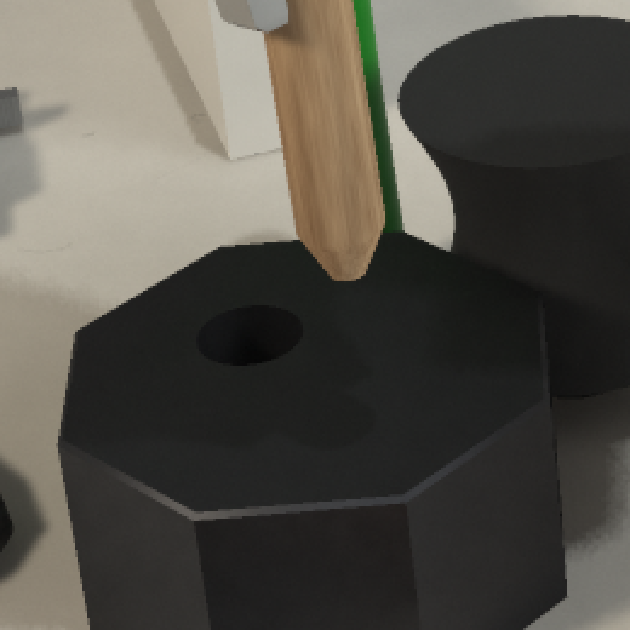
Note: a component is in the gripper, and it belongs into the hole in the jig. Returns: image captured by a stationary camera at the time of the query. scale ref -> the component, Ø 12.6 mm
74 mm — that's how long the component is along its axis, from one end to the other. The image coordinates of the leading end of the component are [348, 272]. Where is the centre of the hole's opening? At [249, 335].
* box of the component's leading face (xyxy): [330, 264, 366, 281]
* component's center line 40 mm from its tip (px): [307, 12]

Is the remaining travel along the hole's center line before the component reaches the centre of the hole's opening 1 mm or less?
no
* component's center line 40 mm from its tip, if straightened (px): [317, 20]
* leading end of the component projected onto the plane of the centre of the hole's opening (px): [368, 438]

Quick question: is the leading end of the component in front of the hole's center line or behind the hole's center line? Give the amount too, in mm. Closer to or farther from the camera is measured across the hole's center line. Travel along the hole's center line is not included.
in front, 31.4 mm

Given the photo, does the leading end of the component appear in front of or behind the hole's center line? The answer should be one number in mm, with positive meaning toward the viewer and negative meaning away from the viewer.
31.4

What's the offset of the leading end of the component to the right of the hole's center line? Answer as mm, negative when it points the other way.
15.3

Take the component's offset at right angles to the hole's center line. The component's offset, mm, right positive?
15.3 mm

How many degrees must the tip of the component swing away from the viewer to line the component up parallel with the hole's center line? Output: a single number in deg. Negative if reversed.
4

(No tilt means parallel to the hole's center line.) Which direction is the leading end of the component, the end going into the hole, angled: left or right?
right

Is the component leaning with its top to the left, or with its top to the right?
Top to the left
